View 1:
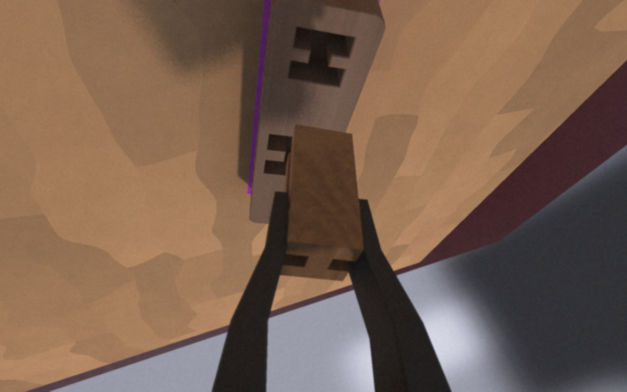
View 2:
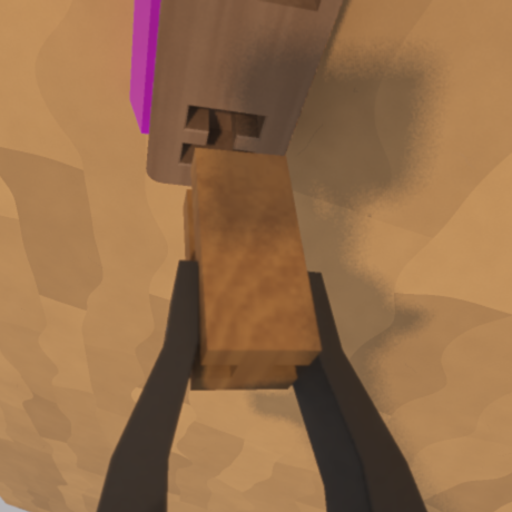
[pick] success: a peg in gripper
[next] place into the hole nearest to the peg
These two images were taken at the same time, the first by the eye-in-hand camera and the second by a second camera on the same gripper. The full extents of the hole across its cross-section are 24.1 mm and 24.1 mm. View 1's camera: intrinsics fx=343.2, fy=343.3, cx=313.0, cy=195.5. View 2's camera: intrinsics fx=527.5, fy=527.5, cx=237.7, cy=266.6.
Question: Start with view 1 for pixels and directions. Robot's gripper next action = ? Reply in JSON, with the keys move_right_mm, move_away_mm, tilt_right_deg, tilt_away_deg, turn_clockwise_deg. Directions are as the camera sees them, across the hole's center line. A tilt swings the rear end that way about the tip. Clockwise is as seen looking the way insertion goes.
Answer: {"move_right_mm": 3.8, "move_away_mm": -17.5, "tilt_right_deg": 2, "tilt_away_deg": 4, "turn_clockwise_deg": 0}

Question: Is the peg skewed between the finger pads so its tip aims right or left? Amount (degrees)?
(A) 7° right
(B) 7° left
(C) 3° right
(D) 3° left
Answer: C

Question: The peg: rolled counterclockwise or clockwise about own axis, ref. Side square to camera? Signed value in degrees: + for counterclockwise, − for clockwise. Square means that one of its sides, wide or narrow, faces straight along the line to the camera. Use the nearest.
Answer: -13
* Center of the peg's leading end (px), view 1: (317, 149)
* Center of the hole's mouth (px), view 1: (319, 59)
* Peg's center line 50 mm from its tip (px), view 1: (318, 259)
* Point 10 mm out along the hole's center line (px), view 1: (321, 73)
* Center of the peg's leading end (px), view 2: (232, 182)
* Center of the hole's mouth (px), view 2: (221, 141)
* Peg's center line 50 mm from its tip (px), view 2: (251, 365)
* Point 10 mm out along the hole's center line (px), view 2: (221, 163)
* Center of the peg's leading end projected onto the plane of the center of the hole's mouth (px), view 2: (227, 95)
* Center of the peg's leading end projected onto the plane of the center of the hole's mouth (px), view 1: (313, 93)

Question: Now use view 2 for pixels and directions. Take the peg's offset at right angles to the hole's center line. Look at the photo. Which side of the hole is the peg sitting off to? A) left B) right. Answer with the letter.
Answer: B

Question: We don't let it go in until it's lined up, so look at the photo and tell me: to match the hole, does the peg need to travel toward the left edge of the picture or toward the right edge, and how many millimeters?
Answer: Toward the left edge, 2.7 mm
